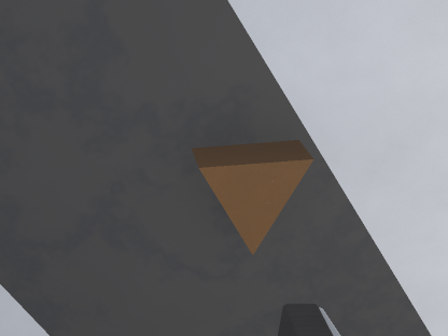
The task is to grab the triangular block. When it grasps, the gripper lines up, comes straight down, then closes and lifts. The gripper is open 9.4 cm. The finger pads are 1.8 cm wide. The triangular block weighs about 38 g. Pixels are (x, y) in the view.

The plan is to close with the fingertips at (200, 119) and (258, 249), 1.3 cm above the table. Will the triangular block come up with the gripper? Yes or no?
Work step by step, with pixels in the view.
Way in: clear.
The fingers overlap it by 1.0 cm from their tips.
Width at the pads: 6.6 cm
Once gripped, the pads press on it head-on.
Weight: about 38 g
Center of mass: (249, 184), 1.2 cm horizontally from the middle of where it's gripped
The pads can hold that.
Answer: Yes
